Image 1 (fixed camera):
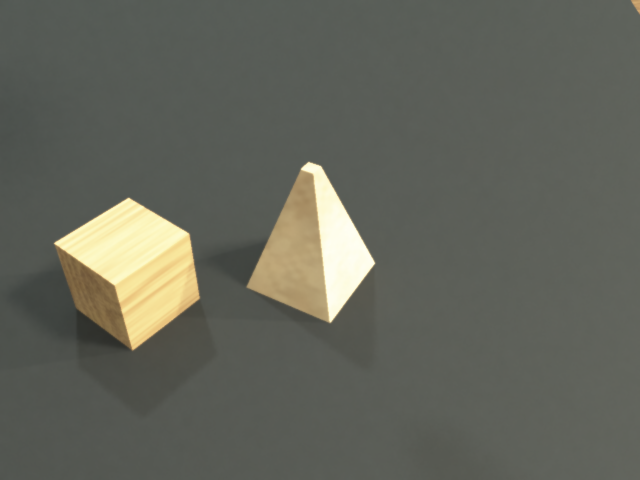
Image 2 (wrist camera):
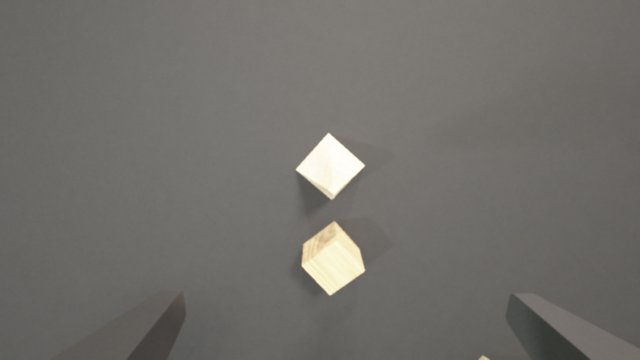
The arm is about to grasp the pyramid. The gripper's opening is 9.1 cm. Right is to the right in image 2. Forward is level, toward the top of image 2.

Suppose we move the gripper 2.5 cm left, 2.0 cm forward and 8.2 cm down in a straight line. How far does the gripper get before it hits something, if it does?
All the way
